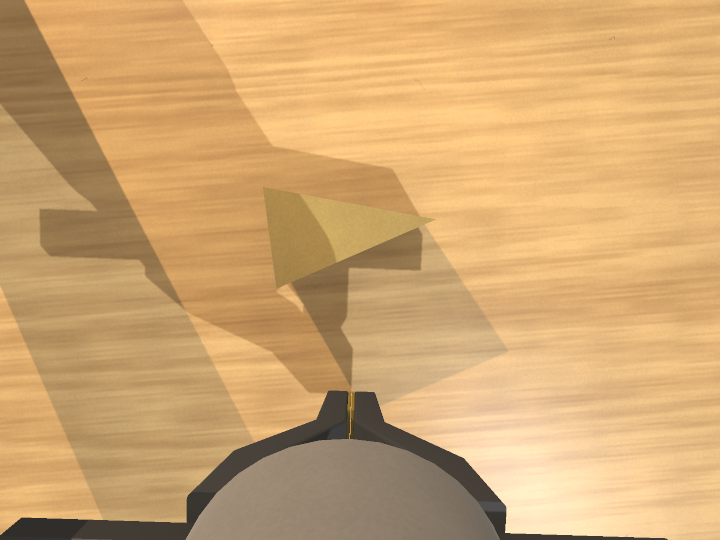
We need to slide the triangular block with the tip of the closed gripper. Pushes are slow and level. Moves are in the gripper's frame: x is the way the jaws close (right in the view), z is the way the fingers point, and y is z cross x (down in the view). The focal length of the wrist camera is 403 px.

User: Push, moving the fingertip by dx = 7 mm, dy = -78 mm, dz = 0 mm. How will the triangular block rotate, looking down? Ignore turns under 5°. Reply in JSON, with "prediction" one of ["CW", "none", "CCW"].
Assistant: {"prediction": "CCW"}

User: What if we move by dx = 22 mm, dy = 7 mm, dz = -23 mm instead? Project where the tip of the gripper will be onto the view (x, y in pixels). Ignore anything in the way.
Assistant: (420, 476)
